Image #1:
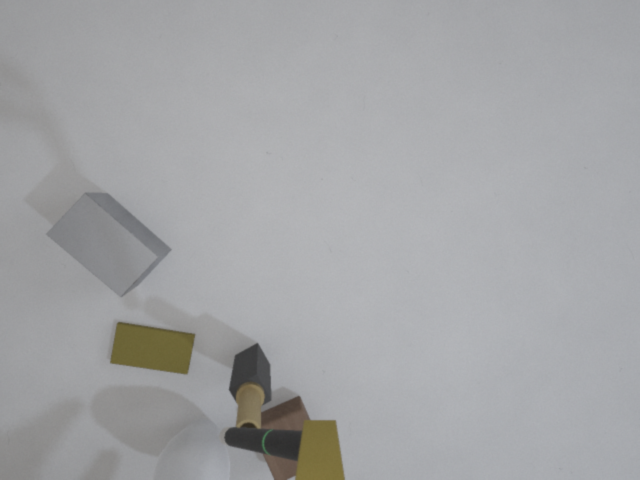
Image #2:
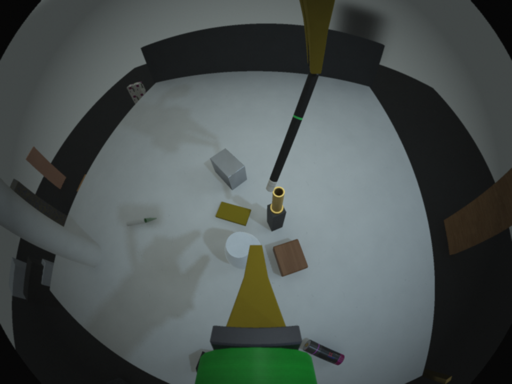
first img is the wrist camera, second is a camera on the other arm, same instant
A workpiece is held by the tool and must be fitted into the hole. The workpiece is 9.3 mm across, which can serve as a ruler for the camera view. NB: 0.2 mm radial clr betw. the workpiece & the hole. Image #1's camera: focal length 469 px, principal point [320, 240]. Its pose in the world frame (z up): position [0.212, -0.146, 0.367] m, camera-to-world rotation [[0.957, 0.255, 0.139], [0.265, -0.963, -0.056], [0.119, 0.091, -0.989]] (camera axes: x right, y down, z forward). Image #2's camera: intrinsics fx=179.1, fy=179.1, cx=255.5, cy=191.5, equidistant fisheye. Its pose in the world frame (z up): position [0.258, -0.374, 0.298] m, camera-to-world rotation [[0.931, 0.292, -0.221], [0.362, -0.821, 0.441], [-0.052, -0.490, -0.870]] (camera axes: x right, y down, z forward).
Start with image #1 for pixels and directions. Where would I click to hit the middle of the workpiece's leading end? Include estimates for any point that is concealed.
[227, 436]
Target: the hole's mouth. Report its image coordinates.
[247, 431]
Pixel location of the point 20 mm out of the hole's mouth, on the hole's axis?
[246, 451]
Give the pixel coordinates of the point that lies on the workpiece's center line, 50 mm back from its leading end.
[250, 439]
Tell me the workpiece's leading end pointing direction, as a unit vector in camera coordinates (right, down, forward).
[-0.38, 0.33, 0.86]
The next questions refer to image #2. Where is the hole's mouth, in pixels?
[278, 191]
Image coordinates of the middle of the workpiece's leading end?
[269, 189]
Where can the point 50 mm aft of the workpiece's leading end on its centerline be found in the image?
[284, 151]
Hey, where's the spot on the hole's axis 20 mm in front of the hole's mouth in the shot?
[279, 182]
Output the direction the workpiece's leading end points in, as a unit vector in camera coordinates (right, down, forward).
[-0.27, 0.77, 0.58]
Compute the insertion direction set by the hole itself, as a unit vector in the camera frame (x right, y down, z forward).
[0.05, 0.49, 0.87]
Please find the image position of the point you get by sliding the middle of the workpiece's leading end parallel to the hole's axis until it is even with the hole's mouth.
[269, 191]
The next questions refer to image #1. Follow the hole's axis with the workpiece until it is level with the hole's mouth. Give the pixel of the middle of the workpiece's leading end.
[227, 433]
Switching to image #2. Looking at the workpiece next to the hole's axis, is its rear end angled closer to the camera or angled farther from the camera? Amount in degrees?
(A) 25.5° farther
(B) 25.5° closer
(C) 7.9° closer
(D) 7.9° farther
A
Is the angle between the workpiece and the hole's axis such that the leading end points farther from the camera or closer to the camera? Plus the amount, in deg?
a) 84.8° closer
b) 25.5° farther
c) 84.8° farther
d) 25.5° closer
d
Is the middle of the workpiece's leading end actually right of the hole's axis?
no
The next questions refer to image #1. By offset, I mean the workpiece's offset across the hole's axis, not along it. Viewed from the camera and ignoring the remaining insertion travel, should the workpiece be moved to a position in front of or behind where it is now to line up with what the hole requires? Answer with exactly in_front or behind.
in_front
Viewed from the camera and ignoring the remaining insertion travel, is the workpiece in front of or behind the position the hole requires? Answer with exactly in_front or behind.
behind
